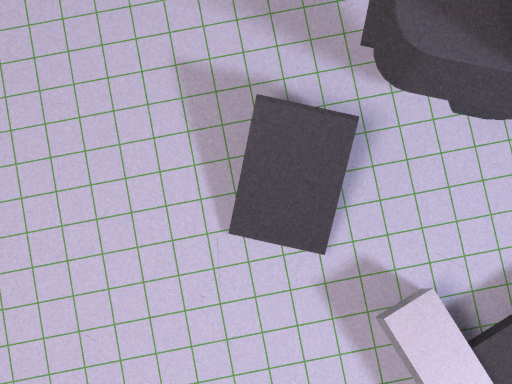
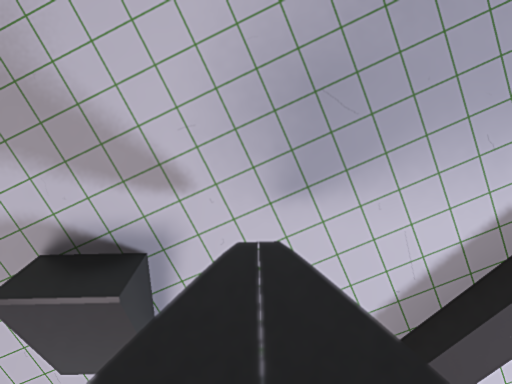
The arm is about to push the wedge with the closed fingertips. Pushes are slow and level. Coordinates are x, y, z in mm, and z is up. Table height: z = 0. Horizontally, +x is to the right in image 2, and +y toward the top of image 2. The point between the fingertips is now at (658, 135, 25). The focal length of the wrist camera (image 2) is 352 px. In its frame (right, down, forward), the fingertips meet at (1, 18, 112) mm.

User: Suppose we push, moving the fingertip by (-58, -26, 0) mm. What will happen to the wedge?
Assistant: It slides, and turns counterclockwise by about 20° (seen from above).
